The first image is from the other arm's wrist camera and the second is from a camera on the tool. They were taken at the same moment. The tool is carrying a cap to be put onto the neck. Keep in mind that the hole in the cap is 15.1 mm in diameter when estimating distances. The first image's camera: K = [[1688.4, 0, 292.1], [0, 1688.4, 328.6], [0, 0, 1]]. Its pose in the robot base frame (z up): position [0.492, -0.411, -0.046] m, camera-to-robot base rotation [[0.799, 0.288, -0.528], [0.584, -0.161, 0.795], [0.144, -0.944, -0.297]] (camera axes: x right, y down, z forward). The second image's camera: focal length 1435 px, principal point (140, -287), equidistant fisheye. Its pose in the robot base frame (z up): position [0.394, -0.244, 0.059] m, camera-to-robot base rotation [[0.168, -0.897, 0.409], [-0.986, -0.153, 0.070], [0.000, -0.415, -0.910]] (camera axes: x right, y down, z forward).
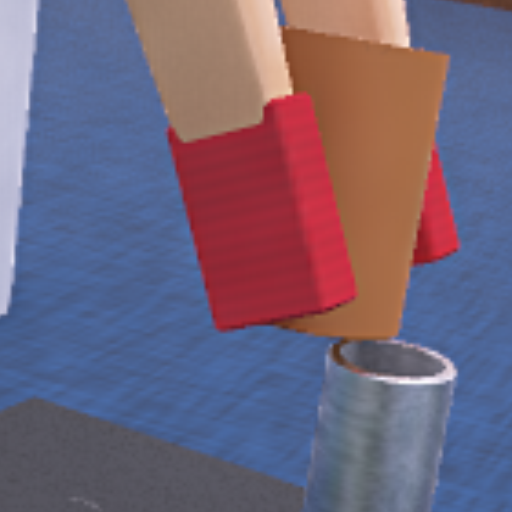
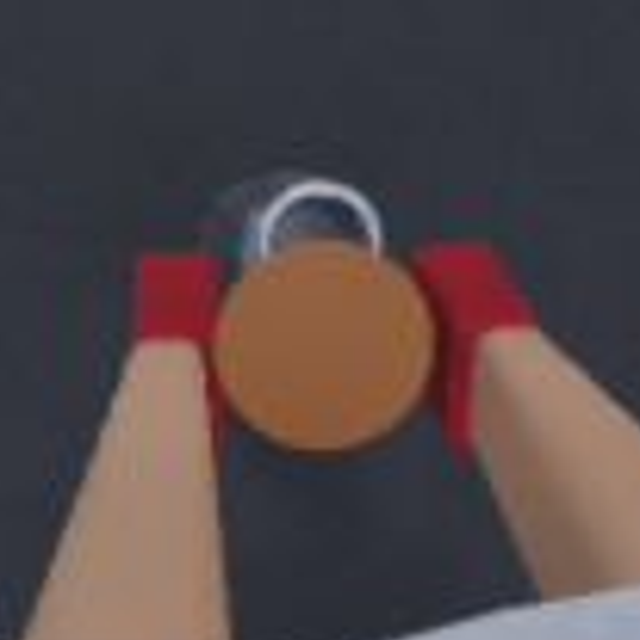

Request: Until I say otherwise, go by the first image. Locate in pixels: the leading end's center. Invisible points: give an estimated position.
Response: (312, 320)
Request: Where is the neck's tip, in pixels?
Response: (392, 358)
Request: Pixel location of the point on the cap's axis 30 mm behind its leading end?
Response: (360, 46)
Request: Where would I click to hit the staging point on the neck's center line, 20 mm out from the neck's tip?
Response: (423, 178)
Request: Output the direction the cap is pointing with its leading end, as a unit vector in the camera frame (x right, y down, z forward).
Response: [-0.17, 0.97, 0.17]
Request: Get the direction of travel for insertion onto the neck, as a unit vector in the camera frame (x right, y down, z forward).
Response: [-0.14, 0.94, 0.30]
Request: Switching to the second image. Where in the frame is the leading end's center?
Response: (323, 331)
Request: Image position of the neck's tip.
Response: (320, 243)
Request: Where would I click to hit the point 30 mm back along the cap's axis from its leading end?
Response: (323, 344)
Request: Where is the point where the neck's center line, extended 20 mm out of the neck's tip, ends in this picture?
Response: (345, 231)
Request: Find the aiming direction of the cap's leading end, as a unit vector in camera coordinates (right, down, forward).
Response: [0.12, 0.38, 0.92]
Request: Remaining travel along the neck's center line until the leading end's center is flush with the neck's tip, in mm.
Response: 1.7 mm
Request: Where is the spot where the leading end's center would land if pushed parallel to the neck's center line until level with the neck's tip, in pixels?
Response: (321, 331)
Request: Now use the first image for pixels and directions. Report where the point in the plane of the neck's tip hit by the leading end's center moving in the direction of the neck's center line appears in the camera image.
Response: (310, 334)
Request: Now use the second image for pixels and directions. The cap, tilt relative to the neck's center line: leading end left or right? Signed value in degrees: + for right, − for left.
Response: 7
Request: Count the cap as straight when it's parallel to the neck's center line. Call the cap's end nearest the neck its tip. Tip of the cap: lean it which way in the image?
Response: Left
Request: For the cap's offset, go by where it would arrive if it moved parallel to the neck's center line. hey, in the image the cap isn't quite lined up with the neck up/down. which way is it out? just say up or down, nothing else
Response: down
